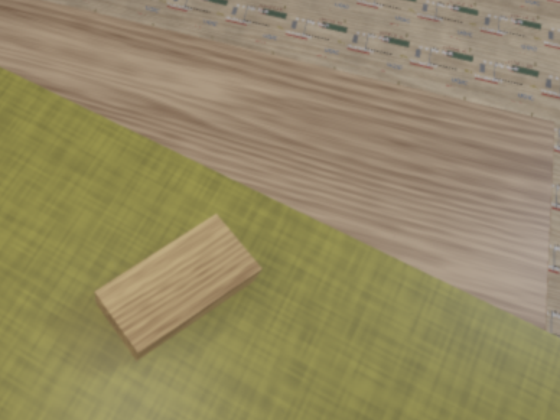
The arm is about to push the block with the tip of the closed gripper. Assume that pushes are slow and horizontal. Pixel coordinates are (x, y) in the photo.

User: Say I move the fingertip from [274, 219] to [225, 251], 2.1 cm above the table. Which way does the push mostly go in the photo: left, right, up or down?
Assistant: left

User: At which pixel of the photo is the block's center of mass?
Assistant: [177, 286]

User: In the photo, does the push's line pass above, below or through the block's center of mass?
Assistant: Through it

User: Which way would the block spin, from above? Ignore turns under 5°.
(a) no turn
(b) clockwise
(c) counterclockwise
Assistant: a
